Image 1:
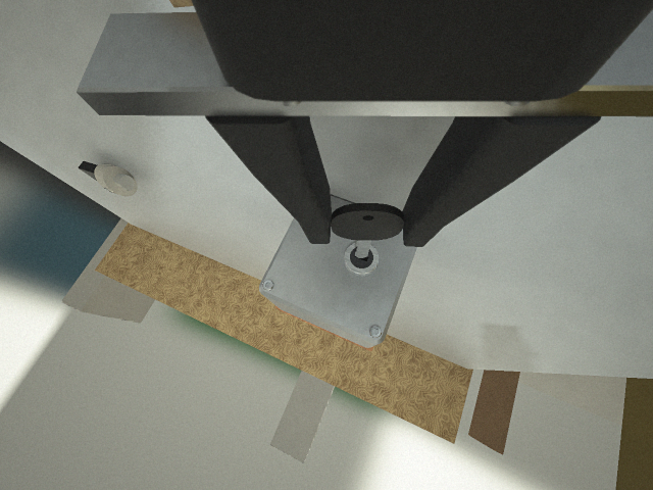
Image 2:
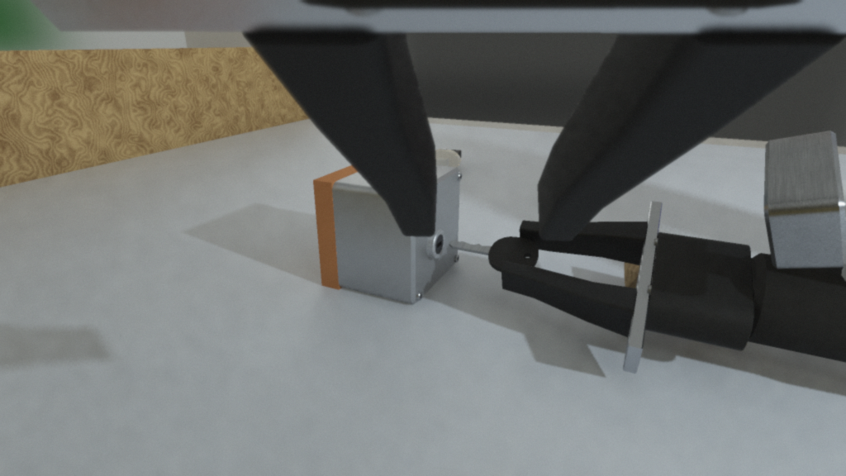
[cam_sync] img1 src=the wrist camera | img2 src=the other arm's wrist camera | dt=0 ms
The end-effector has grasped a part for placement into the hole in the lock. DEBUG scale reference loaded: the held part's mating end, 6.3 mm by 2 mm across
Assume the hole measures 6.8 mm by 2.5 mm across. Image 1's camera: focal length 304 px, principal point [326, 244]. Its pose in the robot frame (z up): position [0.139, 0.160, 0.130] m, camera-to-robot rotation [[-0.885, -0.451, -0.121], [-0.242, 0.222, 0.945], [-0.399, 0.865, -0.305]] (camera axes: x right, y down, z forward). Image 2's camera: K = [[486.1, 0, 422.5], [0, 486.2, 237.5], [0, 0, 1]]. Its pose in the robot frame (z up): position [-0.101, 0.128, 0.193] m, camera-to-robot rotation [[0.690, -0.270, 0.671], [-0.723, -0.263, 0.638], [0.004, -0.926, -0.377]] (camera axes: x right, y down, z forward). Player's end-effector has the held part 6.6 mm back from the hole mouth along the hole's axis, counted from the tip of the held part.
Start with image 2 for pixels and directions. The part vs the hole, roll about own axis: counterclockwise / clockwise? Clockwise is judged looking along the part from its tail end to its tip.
Counterclockwise

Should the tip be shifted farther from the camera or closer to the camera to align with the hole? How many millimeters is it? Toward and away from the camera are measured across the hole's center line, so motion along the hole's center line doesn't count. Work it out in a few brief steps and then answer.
Image 2: tip at [449, 243], hole at [439, 244]
Image 1: tip at [360, 256], hole at [361, 257]
Let g be the gap along the axis, d the offset away from image 2's camera, and s the offset downward in image 2
s ≈ -1.7 mm
In image 2 it looks 5.9 mm out along the axis: 0.93 g + 0.36 d = 5.9
In image 1 it looks -0.5 mm across the axis (right is positive): -0.81 d + 0.58 s = -0.5
Solving: g = 6.6 mm, d = -0.6 mm
Final answer: Farther, 0.6 mm

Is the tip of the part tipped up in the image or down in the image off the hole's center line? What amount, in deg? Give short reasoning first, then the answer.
Tip at [449, 243]
50 mm back along its center line: [533, 258]
If it were straight, that would be at [533, 258]
The difference has a component of 0.0 px up in the image
At about 1.81 px/mm, that's 0.0 / 1.81 = 0.0 mm
Its tail end leans asin(0.0 / 50) = 0° that way
Final answer: 0°

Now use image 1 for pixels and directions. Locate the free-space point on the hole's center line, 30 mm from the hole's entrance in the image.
[365, 235]

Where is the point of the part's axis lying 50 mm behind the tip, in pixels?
[369, 210]

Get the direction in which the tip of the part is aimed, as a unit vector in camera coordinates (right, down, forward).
[0.05, 0.35, 0.93]

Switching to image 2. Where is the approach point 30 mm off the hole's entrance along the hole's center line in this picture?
[487, 253]

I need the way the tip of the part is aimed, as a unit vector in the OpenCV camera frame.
[-0.90, -0.16, 0.39]

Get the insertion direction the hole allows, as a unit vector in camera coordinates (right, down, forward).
[-0.90, -0.16, 0.39]

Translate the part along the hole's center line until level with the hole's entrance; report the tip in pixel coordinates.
[439, 241]

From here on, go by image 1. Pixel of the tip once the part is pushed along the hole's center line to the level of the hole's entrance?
[360, 260]

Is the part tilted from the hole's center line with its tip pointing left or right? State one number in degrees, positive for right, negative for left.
0

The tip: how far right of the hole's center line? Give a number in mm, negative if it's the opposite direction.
-0.5
